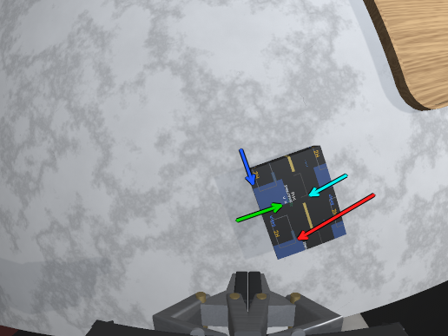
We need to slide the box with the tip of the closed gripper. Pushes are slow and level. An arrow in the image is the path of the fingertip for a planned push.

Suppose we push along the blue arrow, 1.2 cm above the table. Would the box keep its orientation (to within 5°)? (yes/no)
no

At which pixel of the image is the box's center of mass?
(296, 201)

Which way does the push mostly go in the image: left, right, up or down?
down

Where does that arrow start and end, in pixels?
From (241, 150) to (252, 183)
